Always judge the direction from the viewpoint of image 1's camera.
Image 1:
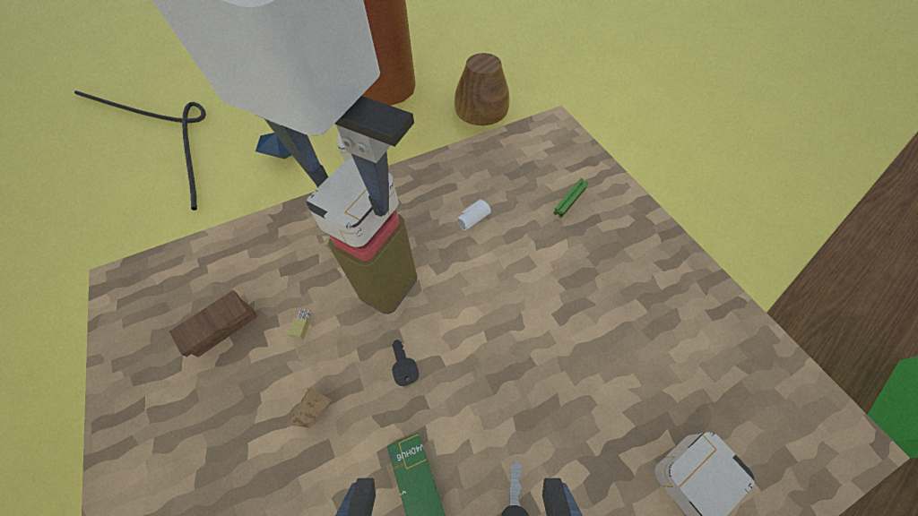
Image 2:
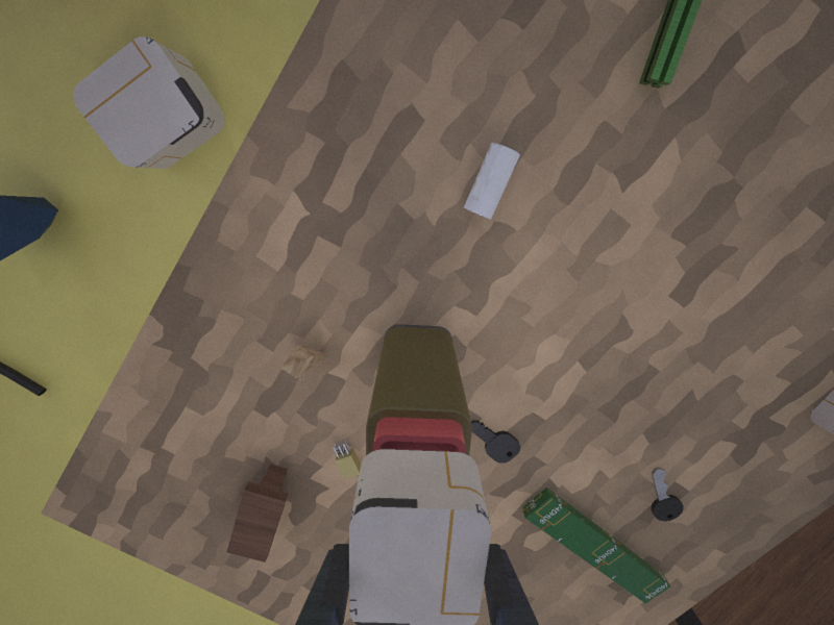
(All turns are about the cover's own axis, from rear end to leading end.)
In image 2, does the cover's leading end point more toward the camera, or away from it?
away

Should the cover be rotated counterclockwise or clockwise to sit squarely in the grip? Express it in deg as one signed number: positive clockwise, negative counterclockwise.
-3

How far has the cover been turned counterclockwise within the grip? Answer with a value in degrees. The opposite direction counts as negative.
-3
